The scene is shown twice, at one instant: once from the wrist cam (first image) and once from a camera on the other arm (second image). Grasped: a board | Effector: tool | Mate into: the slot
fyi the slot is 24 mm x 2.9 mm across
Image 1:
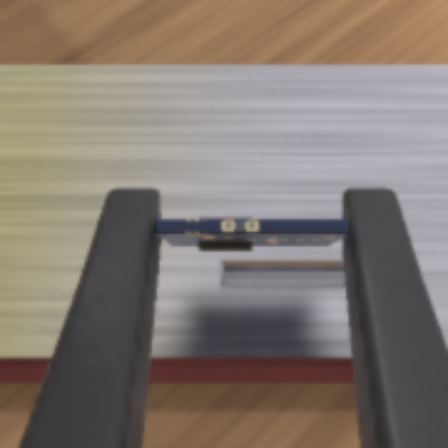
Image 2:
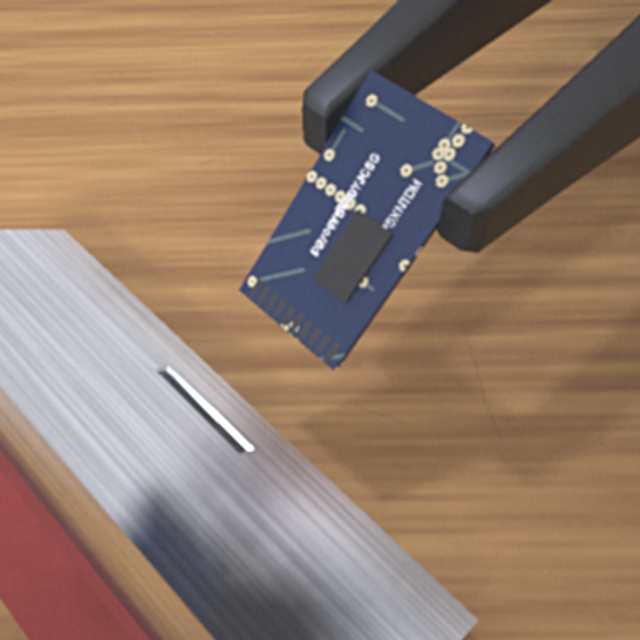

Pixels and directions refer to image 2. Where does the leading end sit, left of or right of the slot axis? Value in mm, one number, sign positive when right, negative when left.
+6.8
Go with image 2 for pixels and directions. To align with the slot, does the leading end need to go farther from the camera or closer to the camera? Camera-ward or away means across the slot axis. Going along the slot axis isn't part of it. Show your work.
Leading end at (286, 329), slot at (202, 407)
Gap along the axis ≈ 24.0 mm
Pushed straight in, it lands at (229, 434)
Its miss has a component of 10.8 px closer to the camera
Scale that way ≈ 2.98 px/mm
Offset = 10.8 / 2.98 = 3.6 mm
Answer: farther
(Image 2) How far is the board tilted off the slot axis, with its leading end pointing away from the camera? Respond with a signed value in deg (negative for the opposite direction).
-9
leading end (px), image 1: (250, 240)
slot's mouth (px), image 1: (298, 273)
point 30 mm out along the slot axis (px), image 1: (305, 229)
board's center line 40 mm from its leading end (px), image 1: (251, 226)
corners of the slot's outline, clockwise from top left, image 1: (223, 263), (373, 263), (374, 283), (223, 283)
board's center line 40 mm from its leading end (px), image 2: (431, 105)
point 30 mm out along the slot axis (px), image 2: (269, 273)
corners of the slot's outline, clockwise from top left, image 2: (157, 369), (167, 367), (249, 447), (239, 451)
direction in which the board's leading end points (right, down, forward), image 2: [-0.50, 0.78, 0.37]
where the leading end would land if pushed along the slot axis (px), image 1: (250, 274)
